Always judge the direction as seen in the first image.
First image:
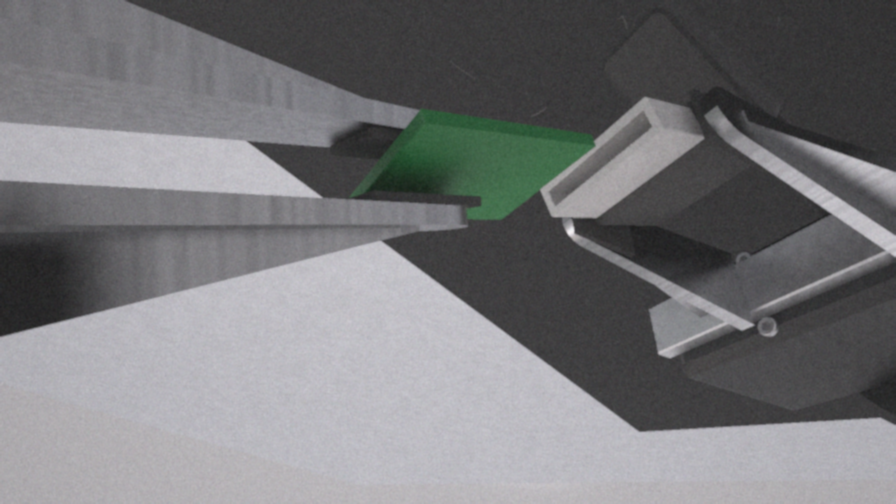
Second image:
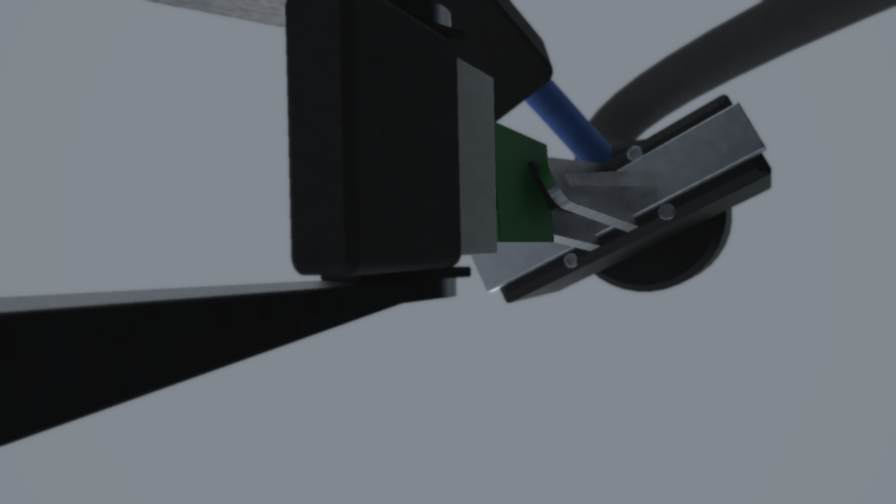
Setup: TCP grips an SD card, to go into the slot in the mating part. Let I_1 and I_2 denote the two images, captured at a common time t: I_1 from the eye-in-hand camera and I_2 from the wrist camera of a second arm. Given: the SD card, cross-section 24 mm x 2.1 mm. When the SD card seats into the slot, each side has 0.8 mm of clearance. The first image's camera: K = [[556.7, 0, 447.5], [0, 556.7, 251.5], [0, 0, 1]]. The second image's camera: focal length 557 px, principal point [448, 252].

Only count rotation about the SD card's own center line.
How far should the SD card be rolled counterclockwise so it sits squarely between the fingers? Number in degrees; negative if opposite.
-22.4
